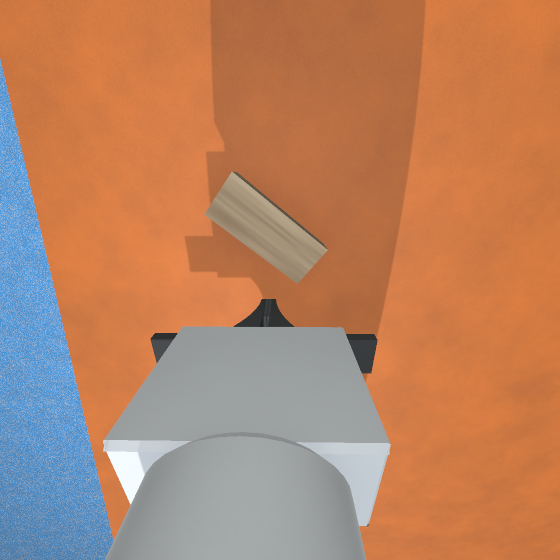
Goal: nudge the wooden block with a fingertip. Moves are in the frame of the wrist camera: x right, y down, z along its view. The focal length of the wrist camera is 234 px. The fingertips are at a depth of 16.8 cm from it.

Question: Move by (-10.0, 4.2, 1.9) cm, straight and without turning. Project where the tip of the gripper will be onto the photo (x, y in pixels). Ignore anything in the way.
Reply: (145, 358)

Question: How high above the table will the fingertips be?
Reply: 0.9 cm

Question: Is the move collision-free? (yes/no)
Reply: yes

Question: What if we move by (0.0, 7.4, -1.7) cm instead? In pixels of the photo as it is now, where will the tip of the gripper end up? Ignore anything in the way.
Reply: (268, 426)
